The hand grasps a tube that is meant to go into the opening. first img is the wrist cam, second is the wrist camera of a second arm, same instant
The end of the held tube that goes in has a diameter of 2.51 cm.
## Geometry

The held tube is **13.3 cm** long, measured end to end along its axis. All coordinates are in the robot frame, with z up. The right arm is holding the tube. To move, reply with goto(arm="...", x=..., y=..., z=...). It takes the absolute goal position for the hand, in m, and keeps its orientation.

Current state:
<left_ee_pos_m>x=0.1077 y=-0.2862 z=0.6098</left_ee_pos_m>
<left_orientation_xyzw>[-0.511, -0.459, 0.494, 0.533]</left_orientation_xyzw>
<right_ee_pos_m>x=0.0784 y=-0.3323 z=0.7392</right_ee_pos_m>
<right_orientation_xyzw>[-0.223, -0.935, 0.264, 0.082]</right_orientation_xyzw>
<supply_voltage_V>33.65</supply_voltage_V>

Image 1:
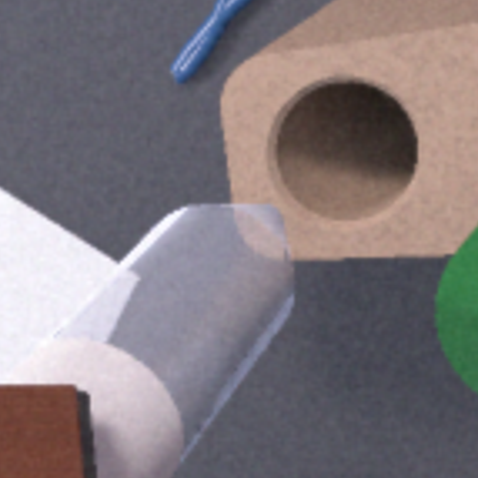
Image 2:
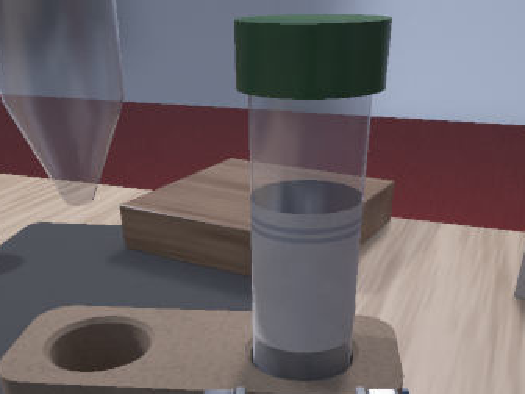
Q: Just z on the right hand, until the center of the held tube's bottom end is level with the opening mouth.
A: goto(arm="right", x=0.0784, y=-0.3323, z=0.7018)

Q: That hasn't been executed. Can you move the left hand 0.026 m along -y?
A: goto(arm="left", x=0.1077, y=-0.3122, z=0.6098)
